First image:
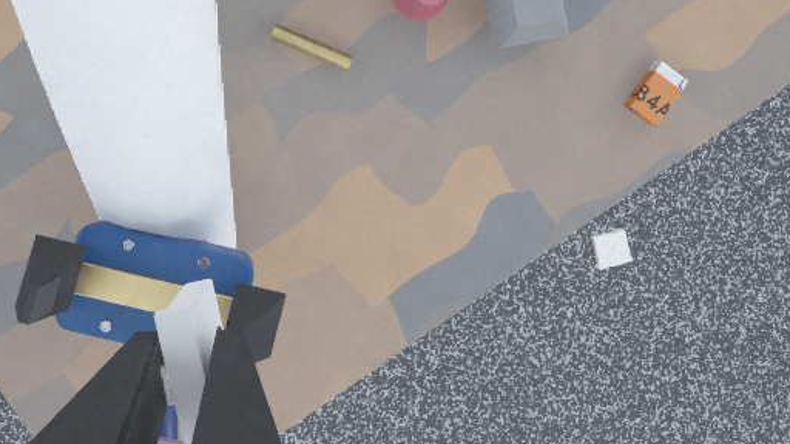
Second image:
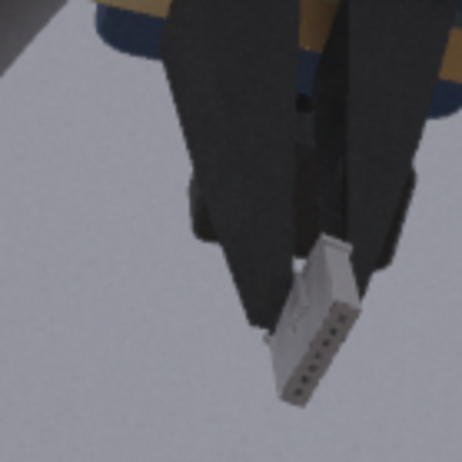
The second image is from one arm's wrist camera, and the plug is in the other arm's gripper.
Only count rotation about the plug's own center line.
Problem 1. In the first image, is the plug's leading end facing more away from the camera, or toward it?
Away

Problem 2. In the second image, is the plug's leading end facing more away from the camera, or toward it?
Toward

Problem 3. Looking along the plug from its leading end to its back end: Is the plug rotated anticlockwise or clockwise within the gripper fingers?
Clockwise

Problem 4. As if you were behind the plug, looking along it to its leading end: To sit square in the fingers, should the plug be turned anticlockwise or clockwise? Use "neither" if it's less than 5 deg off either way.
Clockwise
